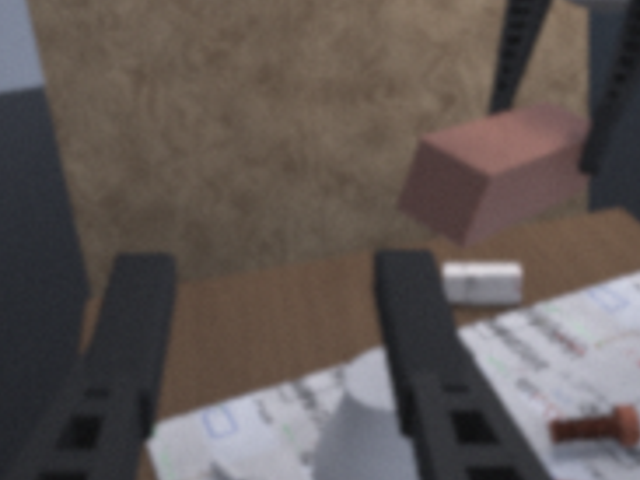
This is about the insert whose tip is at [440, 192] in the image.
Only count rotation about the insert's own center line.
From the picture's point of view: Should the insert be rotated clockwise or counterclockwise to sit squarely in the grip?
Counterclockwise
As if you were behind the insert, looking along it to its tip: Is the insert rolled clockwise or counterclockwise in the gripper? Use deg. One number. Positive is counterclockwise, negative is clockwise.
19
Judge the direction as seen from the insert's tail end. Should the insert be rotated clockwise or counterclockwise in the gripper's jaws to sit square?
Clockwise
